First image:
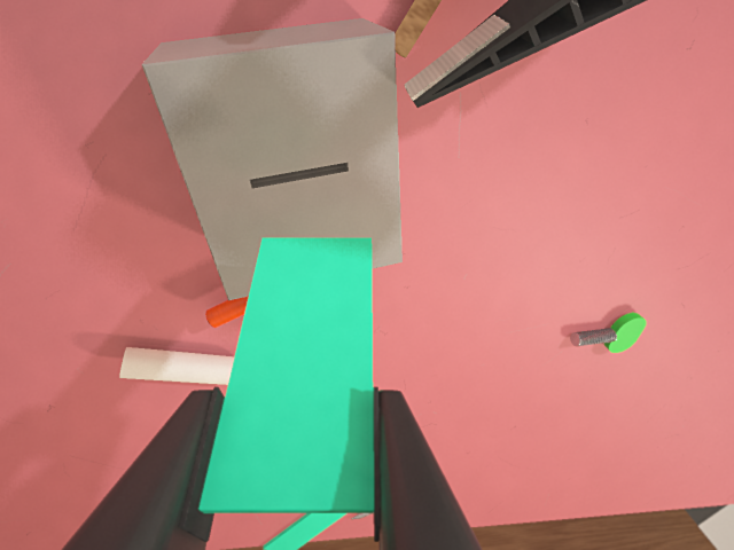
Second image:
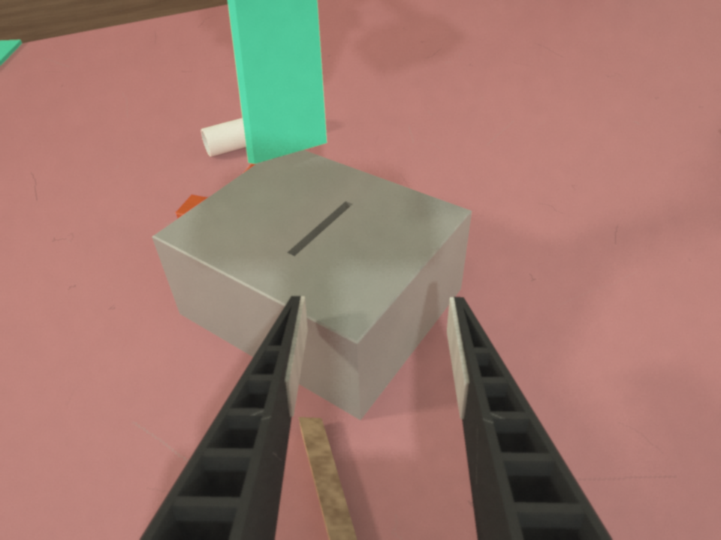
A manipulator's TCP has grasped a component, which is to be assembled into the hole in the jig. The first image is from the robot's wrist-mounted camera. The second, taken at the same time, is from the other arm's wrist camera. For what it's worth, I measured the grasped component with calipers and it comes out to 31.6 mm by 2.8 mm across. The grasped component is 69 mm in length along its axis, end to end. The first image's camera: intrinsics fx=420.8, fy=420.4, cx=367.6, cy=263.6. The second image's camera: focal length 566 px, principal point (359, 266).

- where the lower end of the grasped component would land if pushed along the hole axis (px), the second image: (298, 217)
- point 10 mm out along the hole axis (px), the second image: (319, 202)
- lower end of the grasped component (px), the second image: (289, 152)
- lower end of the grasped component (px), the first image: (317, 240)
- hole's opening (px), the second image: (321, 227)

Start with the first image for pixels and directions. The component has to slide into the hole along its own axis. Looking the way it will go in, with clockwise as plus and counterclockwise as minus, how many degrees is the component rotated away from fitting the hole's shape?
+3°

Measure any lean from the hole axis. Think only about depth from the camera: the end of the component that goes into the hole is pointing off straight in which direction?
Toward the camera

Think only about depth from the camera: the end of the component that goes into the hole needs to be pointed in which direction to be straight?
Away from the camera
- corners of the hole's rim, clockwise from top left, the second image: (286, 252), (345, 201), (353, 204), (294, 256)

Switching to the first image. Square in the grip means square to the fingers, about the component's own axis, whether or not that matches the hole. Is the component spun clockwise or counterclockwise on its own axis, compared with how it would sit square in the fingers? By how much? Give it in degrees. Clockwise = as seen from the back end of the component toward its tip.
0°
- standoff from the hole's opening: 25.3 mm
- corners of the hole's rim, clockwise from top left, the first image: (249, 179), (347, 162), (348, 171), (251, 188)
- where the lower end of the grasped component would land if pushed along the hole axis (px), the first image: (305, 201)
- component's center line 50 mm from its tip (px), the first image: (298, 408)
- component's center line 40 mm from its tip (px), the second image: (276, 9)

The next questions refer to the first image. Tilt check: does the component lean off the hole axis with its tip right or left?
right

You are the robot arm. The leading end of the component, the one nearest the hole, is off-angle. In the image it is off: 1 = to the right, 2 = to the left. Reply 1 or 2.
1
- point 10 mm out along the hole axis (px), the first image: (304, 188)
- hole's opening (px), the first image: (300, 175)
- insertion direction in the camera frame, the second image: [0.03, 0.73, 0.69]

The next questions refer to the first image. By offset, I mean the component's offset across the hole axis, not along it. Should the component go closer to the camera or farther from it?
Closer

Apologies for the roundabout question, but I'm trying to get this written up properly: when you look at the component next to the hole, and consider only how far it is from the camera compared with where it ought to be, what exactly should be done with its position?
Move it closer to the camera

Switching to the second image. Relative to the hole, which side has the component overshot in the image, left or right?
Left

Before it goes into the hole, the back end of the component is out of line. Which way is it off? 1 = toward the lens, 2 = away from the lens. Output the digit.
2

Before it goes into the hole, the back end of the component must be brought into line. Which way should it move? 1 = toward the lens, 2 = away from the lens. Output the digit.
1
